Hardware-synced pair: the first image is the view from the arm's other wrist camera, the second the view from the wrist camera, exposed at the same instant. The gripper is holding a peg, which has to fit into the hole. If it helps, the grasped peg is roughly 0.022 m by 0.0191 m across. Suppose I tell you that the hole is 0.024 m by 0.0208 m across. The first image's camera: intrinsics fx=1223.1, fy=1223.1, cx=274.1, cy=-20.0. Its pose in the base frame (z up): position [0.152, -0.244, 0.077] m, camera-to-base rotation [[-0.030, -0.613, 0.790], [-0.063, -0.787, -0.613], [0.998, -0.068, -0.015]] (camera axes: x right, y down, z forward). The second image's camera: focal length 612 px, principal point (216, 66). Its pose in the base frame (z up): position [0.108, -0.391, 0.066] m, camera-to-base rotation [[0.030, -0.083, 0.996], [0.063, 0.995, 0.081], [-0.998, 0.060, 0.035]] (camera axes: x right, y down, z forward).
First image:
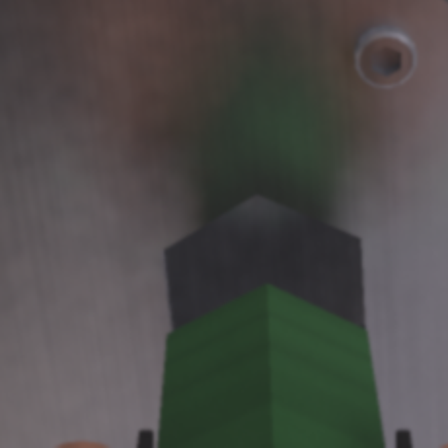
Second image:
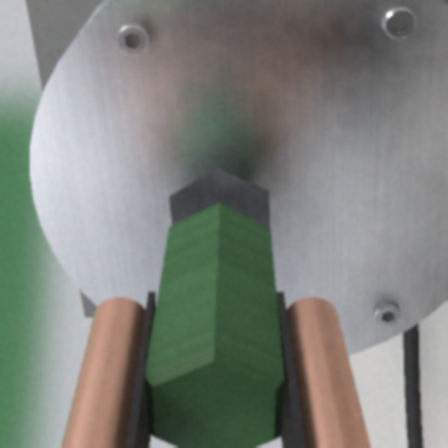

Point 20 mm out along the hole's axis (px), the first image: (265, 426)
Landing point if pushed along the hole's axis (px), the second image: (220, 213)
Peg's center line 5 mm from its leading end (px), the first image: (268, 406)
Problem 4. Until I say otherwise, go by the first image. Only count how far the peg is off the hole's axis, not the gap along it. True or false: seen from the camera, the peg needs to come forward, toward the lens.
True
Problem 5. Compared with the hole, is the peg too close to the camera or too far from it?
Too far
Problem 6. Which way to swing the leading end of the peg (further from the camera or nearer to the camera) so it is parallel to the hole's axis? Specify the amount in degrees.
0°
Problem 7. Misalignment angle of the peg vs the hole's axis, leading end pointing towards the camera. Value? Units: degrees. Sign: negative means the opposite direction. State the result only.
0
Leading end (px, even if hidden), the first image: (267, 371)
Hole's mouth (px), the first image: (265, 293)
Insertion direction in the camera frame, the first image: [-0.01, -0.36, 0.93]
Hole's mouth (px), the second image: (220, 218)
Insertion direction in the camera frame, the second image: [0.01, -0.36, 0.93]
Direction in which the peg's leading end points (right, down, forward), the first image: [-0.03, -0.36, 0.93]
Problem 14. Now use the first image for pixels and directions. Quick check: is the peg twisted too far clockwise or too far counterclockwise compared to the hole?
clockwise
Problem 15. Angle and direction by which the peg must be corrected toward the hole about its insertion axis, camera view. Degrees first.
4° counterclockwise
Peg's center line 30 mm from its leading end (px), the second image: (215, 378)
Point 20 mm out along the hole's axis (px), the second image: (220, 284)
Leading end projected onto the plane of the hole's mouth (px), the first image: (266, 301)
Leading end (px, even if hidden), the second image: (219, 247)
